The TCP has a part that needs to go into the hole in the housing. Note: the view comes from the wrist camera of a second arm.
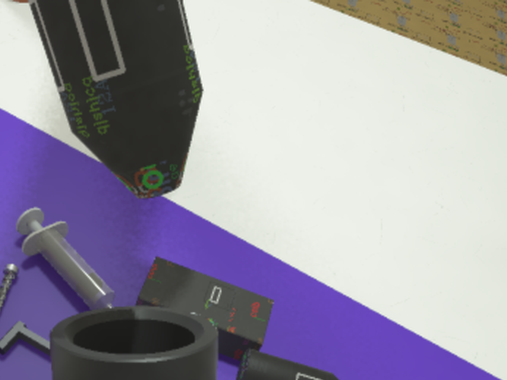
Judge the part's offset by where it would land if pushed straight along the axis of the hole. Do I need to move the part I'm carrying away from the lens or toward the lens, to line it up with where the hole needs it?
I need to move it away from the lens.

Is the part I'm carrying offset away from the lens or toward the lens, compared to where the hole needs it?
It's offset toward the lens.

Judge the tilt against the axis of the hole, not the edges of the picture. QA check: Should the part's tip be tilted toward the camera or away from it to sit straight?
The tip should be tilted 6° toward the camera.

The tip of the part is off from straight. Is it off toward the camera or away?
away

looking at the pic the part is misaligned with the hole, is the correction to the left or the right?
to the left

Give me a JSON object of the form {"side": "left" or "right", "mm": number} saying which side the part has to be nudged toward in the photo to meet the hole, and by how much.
{"side": "left", "mm": 4.9}

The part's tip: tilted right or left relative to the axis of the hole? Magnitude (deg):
Right, 16°

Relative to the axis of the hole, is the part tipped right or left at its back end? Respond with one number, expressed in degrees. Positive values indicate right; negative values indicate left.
-16
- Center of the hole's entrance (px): [134, 329]
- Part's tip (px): [159, 190]
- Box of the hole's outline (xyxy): [72, 311, 195, 351]
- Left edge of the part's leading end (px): [137, 197]
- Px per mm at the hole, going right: 5.0

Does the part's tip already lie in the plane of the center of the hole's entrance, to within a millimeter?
No
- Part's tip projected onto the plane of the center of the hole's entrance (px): [159, 331]
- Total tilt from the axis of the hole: 17°
